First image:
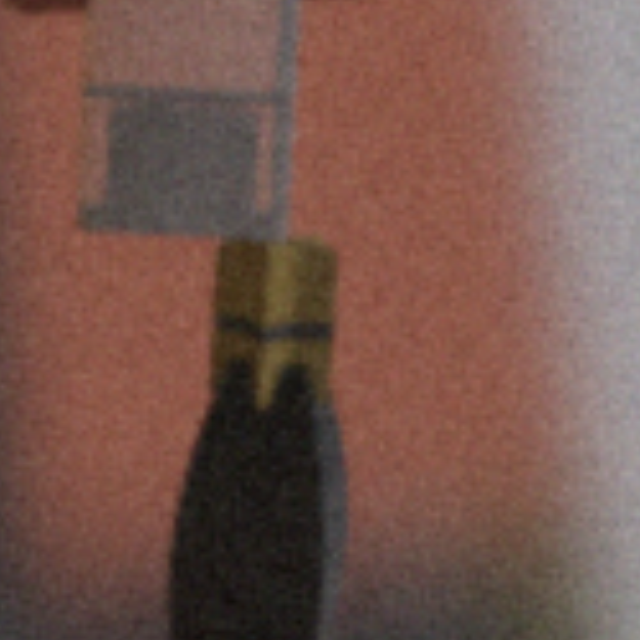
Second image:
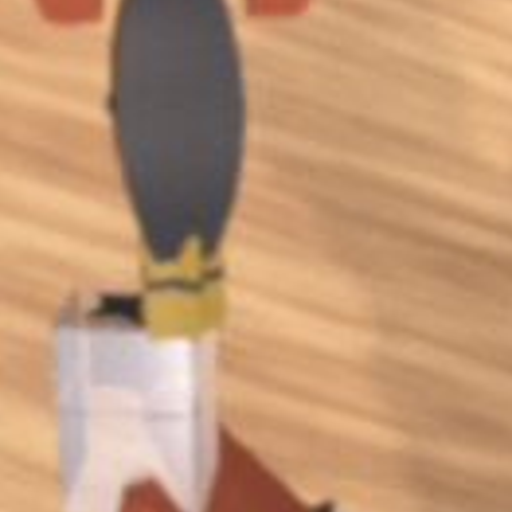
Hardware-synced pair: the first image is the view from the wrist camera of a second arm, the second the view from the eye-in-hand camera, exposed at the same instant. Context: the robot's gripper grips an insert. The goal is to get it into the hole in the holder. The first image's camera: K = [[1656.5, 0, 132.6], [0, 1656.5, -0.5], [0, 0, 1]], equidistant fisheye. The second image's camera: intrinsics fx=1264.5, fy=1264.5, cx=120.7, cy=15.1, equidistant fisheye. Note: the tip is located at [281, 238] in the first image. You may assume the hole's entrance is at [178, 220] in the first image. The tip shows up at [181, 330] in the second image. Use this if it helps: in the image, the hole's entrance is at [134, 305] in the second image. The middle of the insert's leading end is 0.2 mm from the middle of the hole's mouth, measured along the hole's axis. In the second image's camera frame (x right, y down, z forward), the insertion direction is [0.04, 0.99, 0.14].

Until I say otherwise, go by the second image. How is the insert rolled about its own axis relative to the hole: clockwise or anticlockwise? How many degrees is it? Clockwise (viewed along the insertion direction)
16.3° anticlockwise
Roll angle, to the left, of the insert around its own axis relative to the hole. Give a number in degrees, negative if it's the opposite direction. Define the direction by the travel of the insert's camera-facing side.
-16.3
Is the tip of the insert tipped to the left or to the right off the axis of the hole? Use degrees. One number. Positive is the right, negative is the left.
0.0
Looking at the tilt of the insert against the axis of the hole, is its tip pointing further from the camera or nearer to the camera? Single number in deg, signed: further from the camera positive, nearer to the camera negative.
0.0
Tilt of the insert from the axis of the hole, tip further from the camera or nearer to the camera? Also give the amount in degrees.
0.0°
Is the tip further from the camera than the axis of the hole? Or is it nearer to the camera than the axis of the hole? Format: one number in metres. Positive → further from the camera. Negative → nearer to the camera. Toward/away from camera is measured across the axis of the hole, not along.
-0.0084
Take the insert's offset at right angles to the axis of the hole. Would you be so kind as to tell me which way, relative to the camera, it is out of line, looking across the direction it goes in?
Toward the camera
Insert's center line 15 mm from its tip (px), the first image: [269, 434]
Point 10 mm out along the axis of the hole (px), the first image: [171, 346]
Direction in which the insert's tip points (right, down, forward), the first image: [0.05, -1.00, -0.01]
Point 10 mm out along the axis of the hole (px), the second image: [131, 221]
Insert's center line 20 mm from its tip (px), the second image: [176, 149]
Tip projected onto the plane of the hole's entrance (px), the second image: [181, 331]
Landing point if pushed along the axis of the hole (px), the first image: [281, 236]
